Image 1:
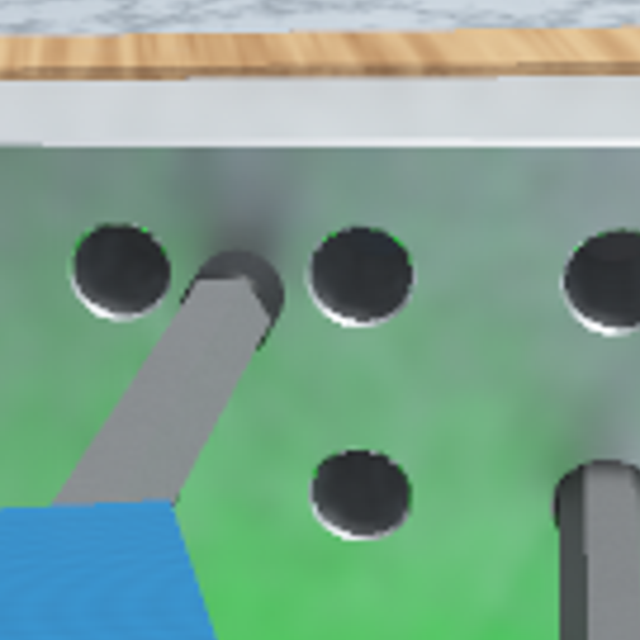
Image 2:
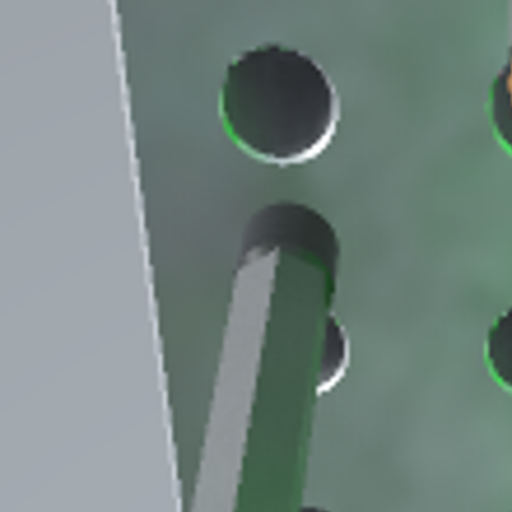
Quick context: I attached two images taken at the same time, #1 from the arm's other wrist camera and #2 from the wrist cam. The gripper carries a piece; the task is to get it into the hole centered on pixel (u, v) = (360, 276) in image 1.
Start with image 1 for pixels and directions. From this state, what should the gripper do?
Swing the piece's tail end 3 deg right, pivoting on its leading end. Shift the piece 0.011 m right and 0.004 m closer to the camera. Then guide it straight in.

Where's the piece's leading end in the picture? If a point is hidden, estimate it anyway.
(240, 290)

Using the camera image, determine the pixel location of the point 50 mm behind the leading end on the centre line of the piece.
(122, 488)

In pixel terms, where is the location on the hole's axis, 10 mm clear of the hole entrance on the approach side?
(351, 311)

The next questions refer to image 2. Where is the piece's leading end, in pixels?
(291, 242)

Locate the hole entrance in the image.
(277, 105)

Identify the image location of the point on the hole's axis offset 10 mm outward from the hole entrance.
(269, 157)

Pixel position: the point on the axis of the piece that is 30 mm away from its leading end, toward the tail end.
(260, 432)

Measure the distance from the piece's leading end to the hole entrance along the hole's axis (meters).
0.003 m

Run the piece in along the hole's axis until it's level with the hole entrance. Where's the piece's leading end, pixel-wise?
(293, 227)

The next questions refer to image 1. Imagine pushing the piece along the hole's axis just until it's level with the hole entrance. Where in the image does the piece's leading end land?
(244, 280)

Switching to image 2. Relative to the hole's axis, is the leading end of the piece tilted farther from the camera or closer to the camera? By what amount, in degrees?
closer, 3 deg
